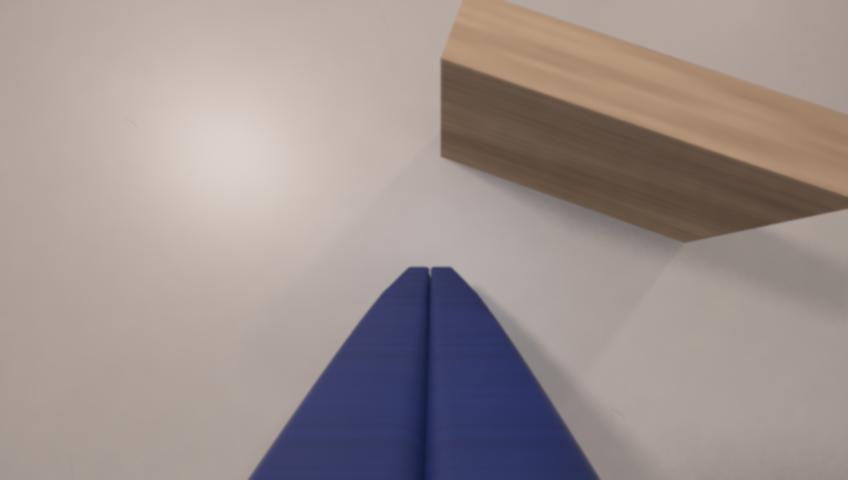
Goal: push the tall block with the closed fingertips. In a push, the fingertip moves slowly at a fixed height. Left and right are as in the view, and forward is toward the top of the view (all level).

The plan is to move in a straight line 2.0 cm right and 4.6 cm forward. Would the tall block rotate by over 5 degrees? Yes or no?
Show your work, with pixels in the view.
The push goes from (430, 286) to (506, 108).
In the view, it goes mostly up.
The center of mass is at (602, 147). Projected to the push's height, it's at (576, 170).
The push's line passes left of the center of mass.
Pushing up, left of the center of mass, turns it clockwise.
Answer: Yes
